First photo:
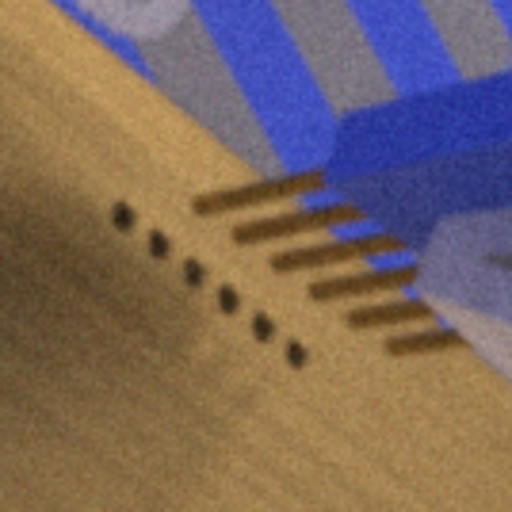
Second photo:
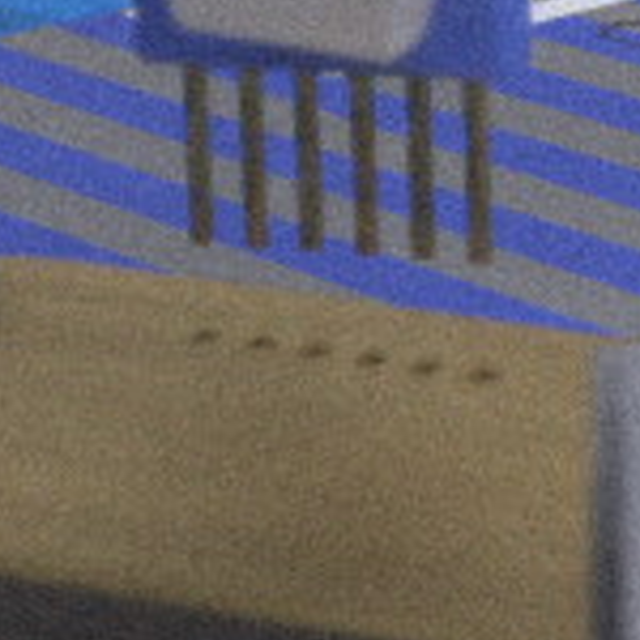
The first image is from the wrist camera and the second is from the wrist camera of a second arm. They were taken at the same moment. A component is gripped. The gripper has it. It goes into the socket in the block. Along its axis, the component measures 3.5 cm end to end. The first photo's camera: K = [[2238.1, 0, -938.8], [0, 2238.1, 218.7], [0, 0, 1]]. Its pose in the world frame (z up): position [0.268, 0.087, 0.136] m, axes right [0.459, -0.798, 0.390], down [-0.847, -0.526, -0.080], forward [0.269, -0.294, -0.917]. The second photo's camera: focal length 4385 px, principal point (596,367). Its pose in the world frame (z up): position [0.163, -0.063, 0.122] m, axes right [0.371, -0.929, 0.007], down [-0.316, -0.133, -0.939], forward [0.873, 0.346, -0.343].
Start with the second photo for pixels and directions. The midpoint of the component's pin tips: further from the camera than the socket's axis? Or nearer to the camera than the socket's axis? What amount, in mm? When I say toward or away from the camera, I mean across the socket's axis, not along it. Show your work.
The second photo: tip at (339,251), socket at (340,353)
The first photo: tip at (297,277), socket at (213,285)
Let g be the gap along the axis, d the offset away from the second photo's camera, and s the offset to the right in the second photo
s ≈ 0.0 mm
In the second photo it looks 4.2 mm out along the axis: 0.94 g + 0.34 d = 4.2
In the first photo it looks -0.1 mm across the axis (down is positive): -0.99 d + 0.15 s = -0.1
Solving: g = 4.4 mm, d = 0.1 mm
Final answer: further, 0.1 mm
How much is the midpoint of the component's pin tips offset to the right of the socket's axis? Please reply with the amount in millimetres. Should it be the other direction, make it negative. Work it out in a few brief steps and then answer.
Tip at (339,251), socket at (340,353)
Gap along the axis ≈ 4.5 mm
Pushed straight in, it lands at (340,352)
Its miss has a component of 0.1 px to the right
Scale that way ≈ 23.97 px/mm
Offset = 0.1 / 23.97 = 0.0 mm
Final answer: 0.0
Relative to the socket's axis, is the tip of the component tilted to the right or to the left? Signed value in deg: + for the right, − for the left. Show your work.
Tip at (339,251)
10 mm back along its center line: (330,13)
If it were straight, that would be at (336,18)
The difference has a component of 5.7 px to the left
At about 24.56 px/mm, that's 5.7 / 24.56 = 0.2 mm
Its back end leans asin(0.2 / 10) = 1° that way, so its tip points to the right
Final answer: 1
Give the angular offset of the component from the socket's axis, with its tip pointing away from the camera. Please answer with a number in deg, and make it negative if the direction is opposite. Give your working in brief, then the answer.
If it were straight, the component would be seen about 71° from end-on
It's seen about 77° from end-on
Its back end leans 77 - 71 = 6° further from the camera, so its tip points nearer to the camera
Final answer: -6
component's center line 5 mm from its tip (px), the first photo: (397,259)
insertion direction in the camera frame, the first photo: [-0.39, 0.08, 0.92]
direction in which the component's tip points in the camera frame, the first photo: [-0.37, 0.18, 0.91]
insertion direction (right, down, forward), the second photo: [-0.01, 0.94, 0.34]
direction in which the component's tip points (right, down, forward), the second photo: [0.02, 0.97, 0.25]
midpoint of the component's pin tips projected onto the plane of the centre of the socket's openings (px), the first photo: (213,283)
